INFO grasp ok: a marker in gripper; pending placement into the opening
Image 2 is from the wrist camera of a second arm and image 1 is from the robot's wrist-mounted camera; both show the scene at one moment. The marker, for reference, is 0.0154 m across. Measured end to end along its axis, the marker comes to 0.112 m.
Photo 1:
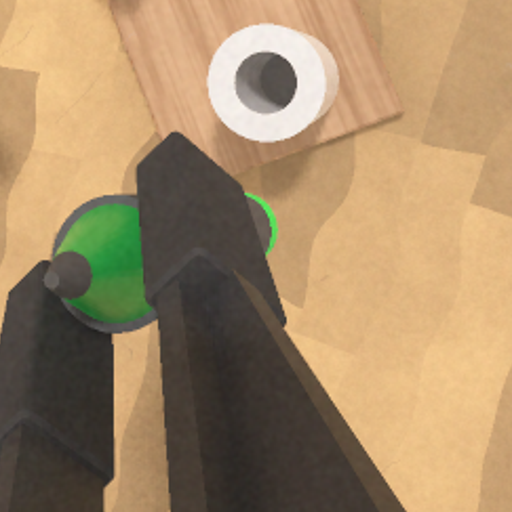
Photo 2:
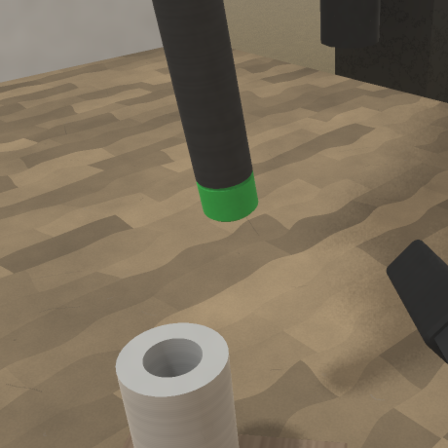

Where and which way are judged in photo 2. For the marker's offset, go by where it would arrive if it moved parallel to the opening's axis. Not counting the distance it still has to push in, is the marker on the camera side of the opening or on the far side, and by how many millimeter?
On the far side, 23.2 mm.
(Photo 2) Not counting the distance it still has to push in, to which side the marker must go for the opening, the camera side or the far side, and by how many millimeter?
To the camera side, 23.2 mm.
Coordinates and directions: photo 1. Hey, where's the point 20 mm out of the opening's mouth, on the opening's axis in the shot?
[252, 84]
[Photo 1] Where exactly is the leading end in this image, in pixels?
[242, 228]
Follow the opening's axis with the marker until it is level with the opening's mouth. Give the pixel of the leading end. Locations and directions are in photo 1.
[263, 205]
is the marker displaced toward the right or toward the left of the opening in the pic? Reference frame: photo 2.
toward the right
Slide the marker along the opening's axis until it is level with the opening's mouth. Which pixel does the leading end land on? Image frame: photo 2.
[239, 297]
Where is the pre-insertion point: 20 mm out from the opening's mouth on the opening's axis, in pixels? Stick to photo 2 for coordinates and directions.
[162, 295]
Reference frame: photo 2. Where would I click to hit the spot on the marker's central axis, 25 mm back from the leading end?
[214, 125]
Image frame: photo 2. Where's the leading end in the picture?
[231, 207]
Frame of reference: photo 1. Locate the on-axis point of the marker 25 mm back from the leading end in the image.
[221, 233]
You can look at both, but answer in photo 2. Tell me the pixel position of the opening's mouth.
[172, 357]
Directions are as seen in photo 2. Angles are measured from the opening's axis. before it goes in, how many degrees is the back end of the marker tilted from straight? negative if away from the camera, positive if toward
+6°
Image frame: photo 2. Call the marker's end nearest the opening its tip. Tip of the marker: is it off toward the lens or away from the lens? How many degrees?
Away from the lens, 6°
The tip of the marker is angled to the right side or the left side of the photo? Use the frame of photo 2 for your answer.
It is angled to the right side.
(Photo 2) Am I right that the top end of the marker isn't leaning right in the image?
Yes
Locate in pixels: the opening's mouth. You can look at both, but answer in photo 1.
[265, 82]
